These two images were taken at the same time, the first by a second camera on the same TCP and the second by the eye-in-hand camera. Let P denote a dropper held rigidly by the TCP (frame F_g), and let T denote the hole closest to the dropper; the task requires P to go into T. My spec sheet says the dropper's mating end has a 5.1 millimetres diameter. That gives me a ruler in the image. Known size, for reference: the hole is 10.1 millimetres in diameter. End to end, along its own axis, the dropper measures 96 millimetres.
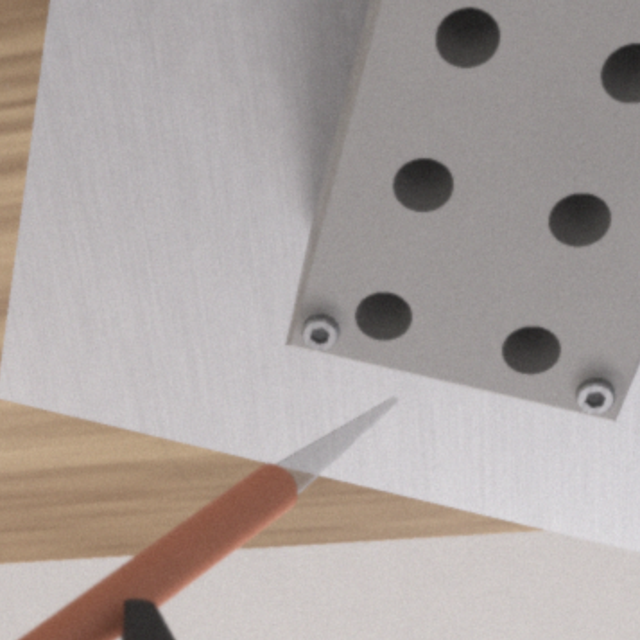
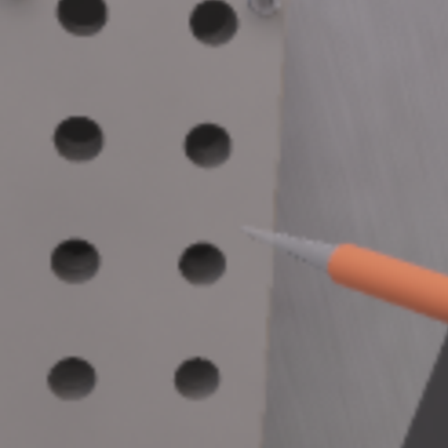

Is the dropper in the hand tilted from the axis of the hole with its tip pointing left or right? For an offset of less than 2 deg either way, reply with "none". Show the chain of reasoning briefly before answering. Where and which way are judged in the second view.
Tip at (242, 229)
50 mm back along its center line: (434, 295)
If it were straight, that would be at (277, 307)
The difference has a component of 164.1 px right
At about 6.95 px/mm, that's 164.1 / 6.95 = 23.6 mm
Its back end leans asin(23.6 / 50) = 28° that way, so its tip points left
=> Left
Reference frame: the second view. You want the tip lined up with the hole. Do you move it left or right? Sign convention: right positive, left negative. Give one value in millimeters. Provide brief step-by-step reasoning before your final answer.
Tip at (242, 229), hole at (208, 145)
Gap along the axis ≈ 69.7 mm
Pushed straight in, it lands at (211, 159)
Its miss has a component of 2.3 px right
Scale that way ≈ 4.74 px/mm
Offset = 2.3 / 4.74 = 0.5 mm
=> -0.5
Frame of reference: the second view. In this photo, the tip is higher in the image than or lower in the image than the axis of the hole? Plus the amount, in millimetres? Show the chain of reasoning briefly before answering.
Tip at (242, 229), hole at (208, 145)
Gap along the axis ≈ 69.7 mm
Pushed straight in, it lands at (211, 159)
Its miss has a component of 13.9 px down in the image
Scale that way ≈ 4.56 px/mm
Offset = 13.9 / 4.56 = 3.0 mm
=> Lower, 3.0 mm
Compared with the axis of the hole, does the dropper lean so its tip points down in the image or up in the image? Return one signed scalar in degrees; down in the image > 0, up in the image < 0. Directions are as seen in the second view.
-2
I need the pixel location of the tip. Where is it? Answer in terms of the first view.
(394, 399)
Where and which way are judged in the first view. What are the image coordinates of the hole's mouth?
(423, 185)
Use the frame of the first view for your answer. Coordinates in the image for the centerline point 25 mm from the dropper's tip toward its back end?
(292, 475)
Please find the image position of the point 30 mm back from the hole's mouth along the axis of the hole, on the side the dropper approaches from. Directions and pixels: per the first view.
(412, 274)
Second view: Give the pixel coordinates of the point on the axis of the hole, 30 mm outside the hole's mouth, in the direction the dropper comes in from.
(219, 170)
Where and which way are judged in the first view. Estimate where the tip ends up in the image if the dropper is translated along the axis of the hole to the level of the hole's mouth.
(423, 168)
